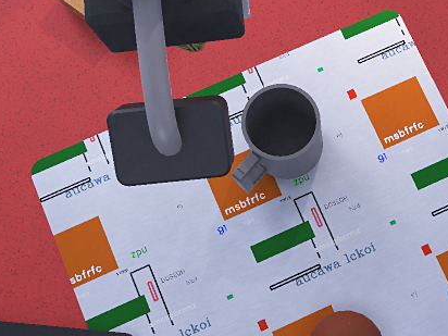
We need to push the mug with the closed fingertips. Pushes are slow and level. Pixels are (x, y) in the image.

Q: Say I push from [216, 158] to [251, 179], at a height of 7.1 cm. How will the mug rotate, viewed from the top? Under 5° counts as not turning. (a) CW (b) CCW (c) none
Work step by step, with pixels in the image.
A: In the image, it goes mostly right.
The center of mass is at [280, 140]. Projected to the push's height, it's at [277, 131].
The push's line passes below the center of mass.
Pushing right, below the center of mass, turns it counterclockwise.
Answer: b
